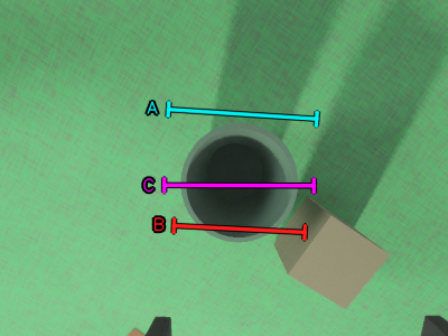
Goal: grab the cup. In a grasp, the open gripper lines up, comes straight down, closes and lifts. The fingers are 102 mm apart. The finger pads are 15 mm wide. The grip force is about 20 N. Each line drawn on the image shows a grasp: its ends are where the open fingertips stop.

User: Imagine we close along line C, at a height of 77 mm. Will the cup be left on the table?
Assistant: No.
